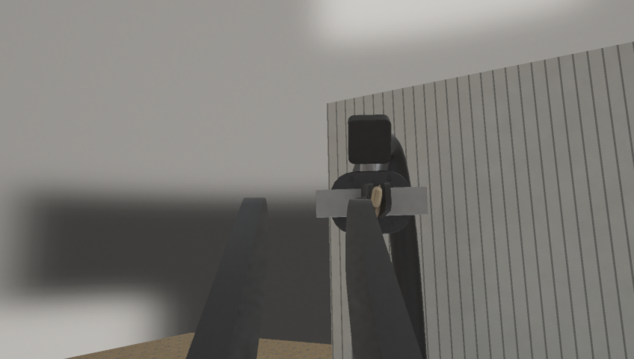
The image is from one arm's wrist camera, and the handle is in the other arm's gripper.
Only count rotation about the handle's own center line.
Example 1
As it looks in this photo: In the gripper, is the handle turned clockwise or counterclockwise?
clockwise
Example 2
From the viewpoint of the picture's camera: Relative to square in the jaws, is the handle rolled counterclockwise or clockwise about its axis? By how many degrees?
clockwise, 12°
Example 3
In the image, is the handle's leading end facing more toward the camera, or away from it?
toward
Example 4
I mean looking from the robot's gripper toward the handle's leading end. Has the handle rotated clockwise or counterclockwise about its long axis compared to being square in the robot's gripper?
counterclockwise
